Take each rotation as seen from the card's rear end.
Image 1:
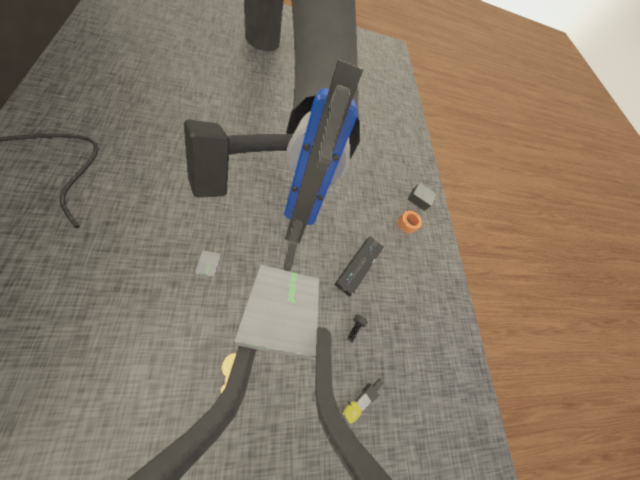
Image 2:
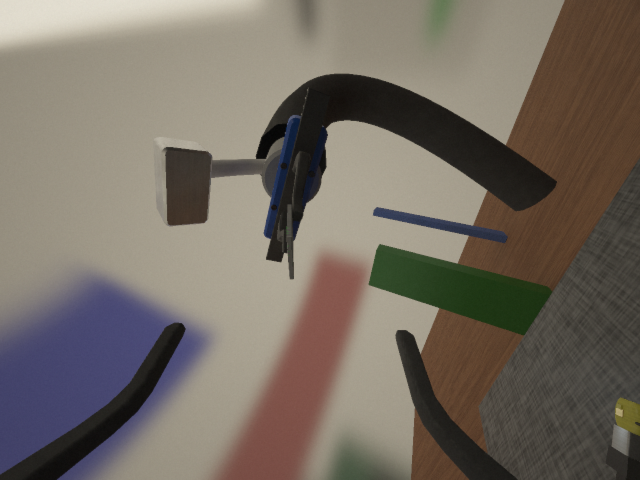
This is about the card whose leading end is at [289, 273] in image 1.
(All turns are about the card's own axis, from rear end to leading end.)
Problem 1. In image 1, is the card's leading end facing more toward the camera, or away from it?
away

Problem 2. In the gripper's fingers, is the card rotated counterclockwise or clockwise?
clockwise
